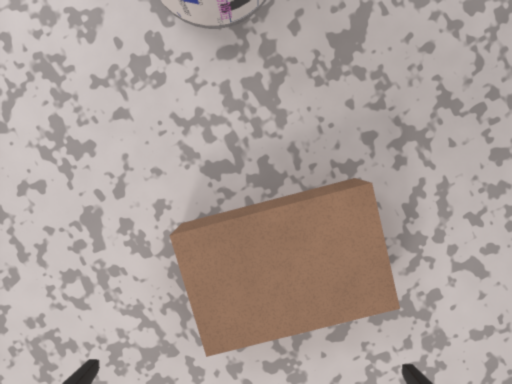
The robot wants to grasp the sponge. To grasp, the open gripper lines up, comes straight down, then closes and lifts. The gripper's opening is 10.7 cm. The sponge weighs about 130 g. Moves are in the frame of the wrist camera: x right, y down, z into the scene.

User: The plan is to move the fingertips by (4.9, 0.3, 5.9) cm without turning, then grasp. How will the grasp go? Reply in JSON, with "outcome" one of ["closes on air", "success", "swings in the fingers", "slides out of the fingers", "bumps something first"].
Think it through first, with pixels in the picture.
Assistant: Open fingertips: (245, 314) and (447, 317)
Their height above the table: 1.1 cm
Way in: a finger hits the sponge at (243, 325).
Answer: {"outcome": "bumps something first"}

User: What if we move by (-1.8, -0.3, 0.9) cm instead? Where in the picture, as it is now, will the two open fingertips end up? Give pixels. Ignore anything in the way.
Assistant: (63, 343) and (343, 347)

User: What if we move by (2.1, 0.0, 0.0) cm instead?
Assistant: (159, 364) and (461, 368)

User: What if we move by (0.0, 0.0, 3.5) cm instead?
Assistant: (134, 325) and (369, 329)
